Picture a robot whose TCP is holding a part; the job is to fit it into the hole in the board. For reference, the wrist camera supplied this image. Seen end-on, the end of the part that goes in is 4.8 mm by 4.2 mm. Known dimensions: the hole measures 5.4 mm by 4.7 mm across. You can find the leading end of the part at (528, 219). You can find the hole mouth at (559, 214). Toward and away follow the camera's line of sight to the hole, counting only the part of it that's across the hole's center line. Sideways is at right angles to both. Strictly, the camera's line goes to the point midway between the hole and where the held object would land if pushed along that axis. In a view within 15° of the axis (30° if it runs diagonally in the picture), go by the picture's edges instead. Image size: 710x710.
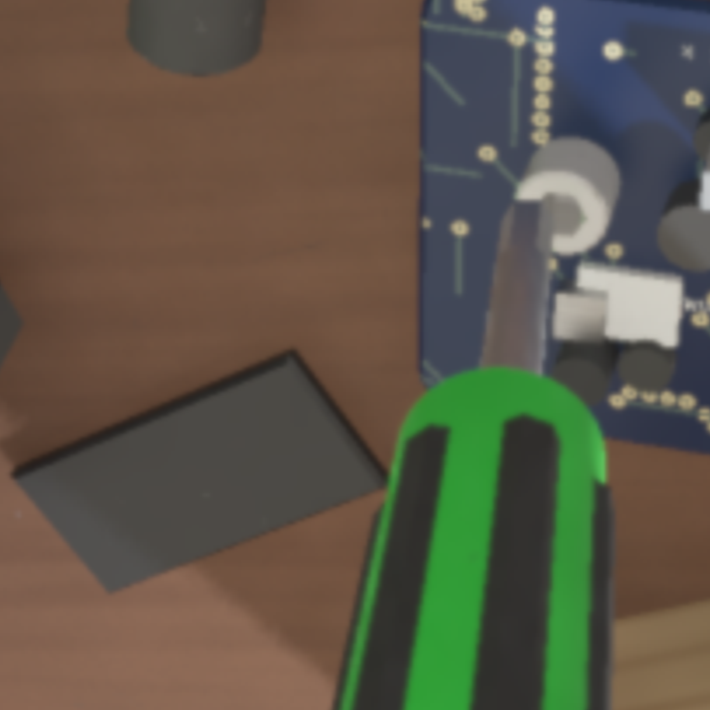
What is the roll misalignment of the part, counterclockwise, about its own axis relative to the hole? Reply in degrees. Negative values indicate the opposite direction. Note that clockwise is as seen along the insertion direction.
4
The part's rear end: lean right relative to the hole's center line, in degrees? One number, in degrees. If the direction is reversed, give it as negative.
7
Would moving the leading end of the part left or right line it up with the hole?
Right
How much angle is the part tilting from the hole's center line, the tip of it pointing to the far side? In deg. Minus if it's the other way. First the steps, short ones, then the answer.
Tip at (528, 219)
50 mm back along its center line: (491, 541)
If it were straight, that would be at (367, 599)
The difference has a component of 88.9 px to the near side
At about 10.74 px/mm, that's 88.9 / 10.74 = 8.3 mm
Its rear end leans asin(8.3 / 50) = 10° that way, so its tip points to the far side
Answer: 10
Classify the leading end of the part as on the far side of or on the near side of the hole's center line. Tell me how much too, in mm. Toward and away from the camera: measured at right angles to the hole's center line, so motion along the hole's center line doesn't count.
Near side, 2.3 mm
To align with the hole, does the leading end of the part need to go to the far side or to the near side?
Far side
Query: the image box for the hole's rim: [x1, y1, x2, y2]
[533, 192, 585, 236]
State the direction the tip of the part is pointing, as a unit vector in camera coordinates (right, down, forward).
[0.00, -0.37, 0.93]
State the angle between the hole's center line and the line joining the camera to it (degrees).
34°
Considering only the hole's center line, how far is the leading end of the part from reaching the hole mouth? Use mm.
6.0 mm
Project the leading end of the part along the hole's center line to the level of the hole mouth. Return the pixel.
(543, 185)
